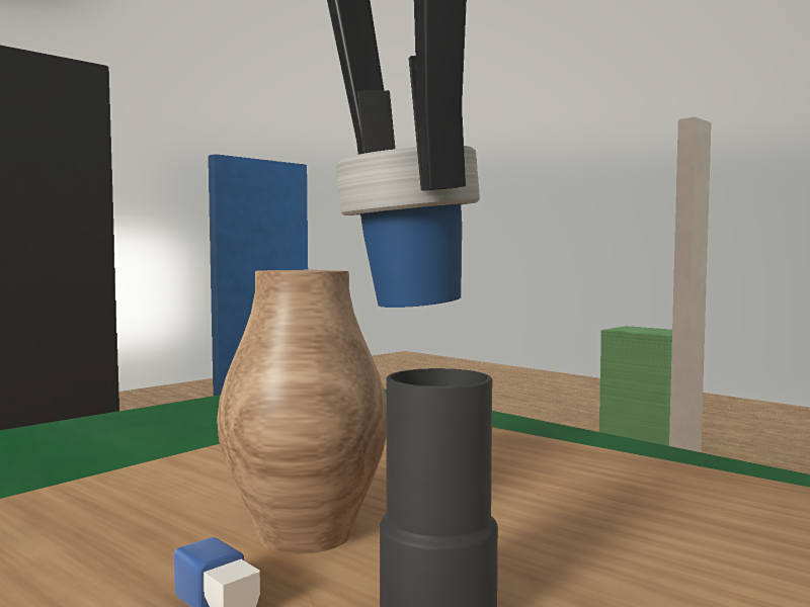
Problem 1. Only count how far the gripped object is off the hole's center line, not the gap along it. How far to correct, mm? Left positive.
-6.4 mm
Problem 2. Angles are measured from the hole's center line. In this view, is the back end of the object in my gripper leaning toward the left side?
Yes
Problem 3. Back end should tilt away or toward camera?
away
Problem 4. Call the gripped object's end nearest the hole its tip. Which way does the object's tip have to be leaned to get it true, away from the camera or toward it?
Toward
